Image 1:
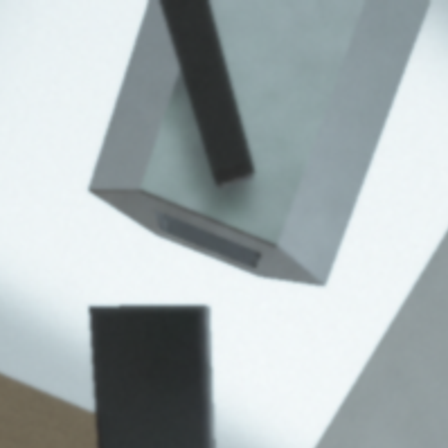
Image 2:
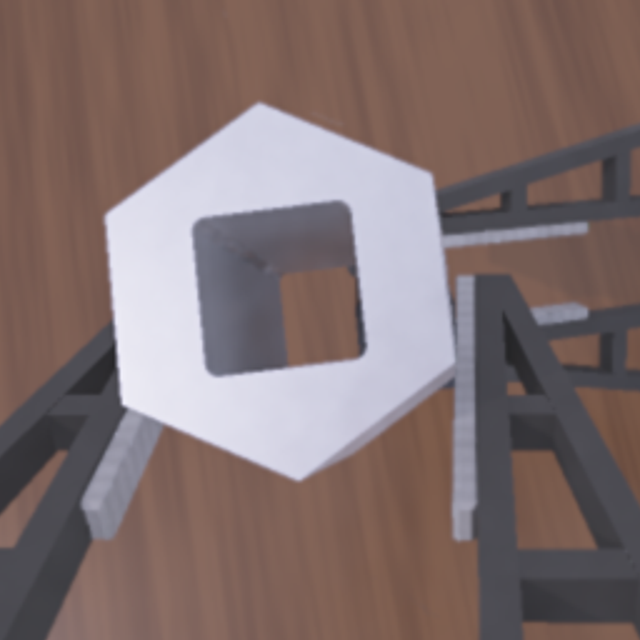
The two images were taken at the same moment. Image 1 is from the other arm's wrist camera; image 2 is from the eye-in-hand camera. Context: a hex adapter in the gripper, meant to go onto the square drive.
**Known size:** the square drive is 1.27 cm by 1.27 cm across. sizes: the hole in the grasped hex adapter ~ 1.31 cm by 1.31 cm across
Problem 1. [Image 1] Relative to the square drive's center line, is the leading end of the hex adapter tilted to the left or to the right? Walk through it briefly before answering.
Leading end at (208,241)
20 mm back along its center line: (265,76)
If it were straight, that would be at (202,58)
The difference has a component of 62.9 px to the right
At about 8.55 px/mm, that's 62.9 / 8.55 = 7.4 mm
Its rear end leans asin(7.4 / 20) = 22° that way, so its leading end points to the left
Answer: left

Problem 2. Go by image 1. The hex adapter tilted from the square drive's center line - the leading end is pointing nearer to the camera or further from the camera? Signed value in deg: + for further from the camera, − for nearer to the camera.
-3

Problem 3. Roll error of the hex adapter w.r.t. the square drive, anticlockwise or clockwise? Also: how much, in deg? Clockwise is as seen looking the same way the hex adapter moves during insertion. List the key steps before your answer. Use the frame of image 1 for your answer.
Across its leading end, its midline runs from (93,194) to (318,285)
Matched to the square drive, that would run from (94,196) to (319,285)
So it's rolled about 3° anticlockwise
Answer: anticlockwise, 3°

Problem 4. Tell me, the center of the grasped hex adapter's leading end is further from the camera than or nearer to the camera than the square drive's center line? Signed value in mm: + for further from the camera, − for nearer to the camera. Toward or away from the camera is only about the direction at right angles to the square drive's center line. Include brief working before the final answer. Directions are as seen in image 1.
Image 1: leading end at (208,241), square drive at (153,305)
Image 2: leading end at (339,322), square drive at (407,345)
Let g be the gap along the axis, d the offset away from image 1's camera, and s the offset to the right in image 1
s ≈ 6.8 mm
In image 1 it looks 7.5 mm out along the axis: 1.0 g - 0.02 d = 7.5
In image 2 it looks -7.5 mm across the axis (right is positive): -1.0 d = -7.5
Solving: g = 7.6 mm, d = 7.5 mm
Answer: 7.5
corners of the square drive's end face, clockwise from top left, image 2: (354,302), (453,294), (459,387), (362,396)
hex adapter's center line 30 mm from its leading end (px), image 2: (291,295)
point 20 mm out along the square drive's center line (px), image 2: (417,402)
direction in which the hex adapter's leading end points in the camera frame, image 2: [0.01, 0.10, 0.99]
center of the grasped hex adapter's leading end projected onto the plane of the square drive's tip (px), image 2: (340,305)
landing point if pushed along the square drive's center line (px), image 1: (210,306)

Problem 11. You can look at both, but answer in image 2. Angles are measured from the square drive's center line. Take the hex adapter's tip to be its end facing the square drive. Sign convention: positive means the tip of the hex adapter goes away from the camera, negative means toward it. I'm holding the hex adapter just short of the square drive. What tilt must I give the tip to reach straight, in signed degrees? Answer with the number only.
-21

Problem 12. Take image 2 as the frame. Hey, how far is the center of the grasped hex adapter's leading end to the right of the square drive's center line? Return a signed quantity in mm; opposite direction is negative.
-8.2

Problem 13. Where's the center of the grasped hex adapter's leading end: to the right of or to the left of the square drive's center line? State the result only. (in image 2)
left
